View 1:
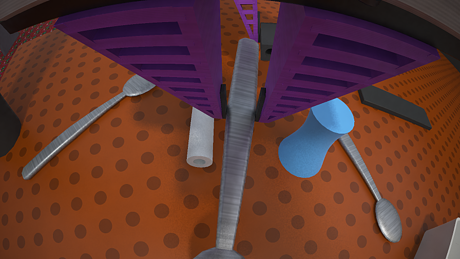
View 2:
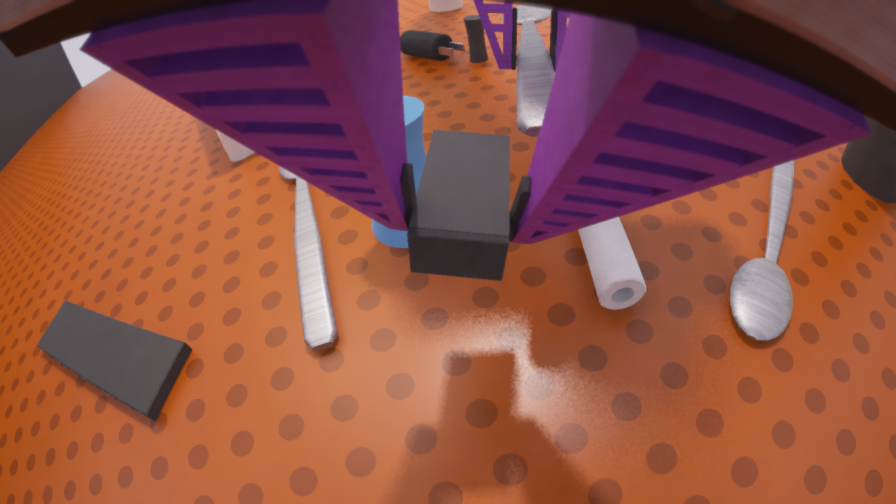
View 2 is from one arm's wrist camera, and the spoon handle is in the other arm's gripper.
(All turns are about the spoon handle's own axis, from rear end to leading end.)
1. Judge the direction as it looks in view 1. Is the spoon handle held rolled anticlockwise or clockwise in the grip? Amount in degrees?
Clockwise, 12°
